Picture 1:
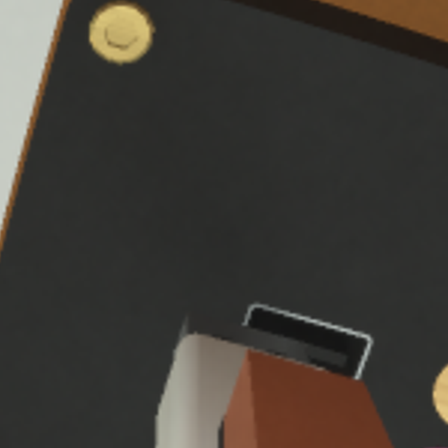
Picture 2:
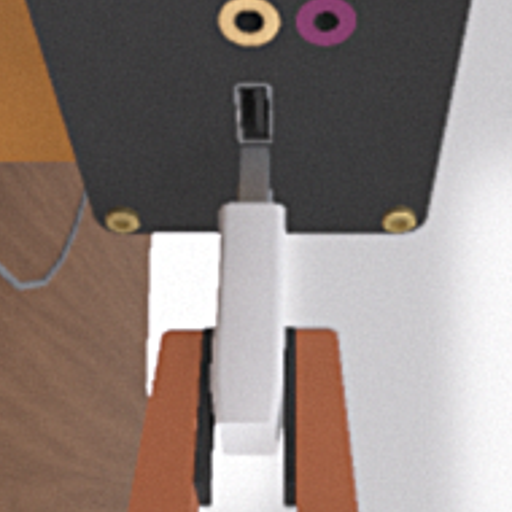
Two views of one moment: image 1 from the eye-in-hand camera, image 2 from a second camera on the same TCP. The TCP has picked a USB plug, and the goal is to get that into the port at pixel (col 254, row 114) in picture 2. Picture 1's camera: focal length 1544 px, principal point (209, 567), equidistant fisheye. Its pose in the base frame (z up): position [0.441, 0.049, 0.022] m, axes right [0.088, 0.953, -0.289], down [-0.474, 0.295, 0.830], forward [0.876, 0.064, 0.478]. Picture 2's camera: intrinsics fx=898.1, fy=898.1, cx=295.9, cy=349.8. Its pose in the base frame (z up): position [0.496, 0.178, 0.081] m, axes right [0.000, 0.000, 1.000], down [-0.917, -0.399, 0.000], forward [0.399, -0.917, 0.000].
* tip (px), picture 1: (240, 346)
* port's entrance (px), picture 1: (304, 343)
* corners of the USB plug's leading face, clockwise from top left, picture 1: (187, 309), (306, 342), (292, 383), (174, 350)
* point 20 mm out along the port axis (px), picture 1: (319, 427)
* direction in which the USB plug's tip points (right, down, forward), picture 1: [-0.01, -0.50, 0.86]
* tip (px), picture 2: (255, 170)
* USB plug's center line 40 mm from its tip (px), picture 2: (249, 388)
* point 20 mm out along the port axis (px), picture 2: (251, 214)
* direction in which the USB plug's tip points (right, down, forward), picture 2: [0.00, -0.87, 0.49]
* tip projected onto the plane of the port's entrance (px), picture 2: (256, 144)
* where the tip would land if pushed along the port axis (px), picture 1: (239, 325)
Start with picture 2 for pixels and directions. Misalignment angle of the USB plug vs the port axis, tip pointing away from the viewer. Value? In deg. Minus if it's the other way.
0
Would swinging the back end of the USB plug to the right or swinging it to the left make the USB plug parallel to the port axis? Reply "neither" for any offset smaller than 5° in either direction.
neither
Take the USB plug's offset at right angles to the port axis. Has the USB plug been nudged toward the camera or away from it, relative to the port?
Away from it
